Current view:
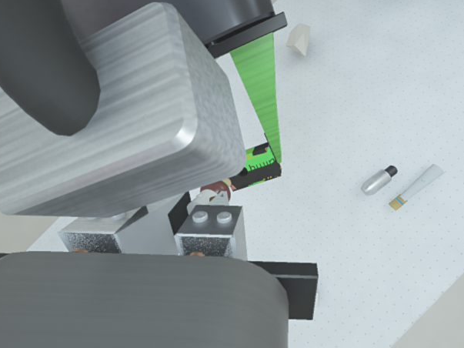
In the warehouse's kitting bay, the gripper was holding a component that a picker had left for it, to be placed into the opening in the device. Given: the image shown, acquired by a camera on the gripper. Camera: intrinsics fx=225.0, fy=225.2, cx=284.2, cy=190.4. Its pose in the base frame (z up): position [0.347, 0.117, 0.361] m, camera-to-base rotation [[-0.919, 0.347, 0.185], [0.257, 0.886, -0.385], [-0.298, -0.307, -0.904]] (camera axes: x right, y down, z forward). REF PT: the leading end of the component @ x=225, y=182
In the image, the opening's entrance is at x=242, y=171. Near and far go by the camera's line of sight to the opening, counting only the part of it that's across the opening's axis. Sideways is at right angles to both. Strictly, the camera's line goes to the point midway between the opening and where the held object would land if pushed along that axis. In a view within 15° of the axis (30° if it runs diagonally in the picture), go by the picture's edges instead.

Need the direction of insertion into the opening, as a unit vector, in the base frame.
[-0.04, -0.77, -0.64]
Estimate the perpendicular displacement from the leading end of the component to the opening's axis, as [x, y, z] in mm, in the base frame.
[-5.4, 2.6, -2.8]
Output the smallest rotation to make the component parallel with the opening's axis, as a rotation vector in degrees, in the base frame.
[-4, -6, 7]
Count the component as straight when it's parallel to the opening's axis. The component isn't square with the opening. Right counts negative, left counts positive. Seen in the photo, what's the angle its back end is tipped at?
8°
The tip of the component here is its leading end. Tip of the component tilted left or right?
Right
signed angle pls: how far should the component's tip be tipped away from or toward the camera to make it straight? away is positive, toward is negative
+5°
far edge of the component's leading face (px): x=223, y=186
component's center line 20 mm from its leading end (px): x=210, y=198
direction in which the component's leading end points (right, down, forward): [0.20, -0.49, 0.85]
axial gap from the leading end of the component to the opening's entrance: 19.3 mm
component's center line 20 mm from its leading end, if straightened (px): x=216, y=199
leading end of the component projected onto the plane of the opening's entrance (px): x=232, y=169
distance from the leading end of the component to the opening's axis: 6.7 mm
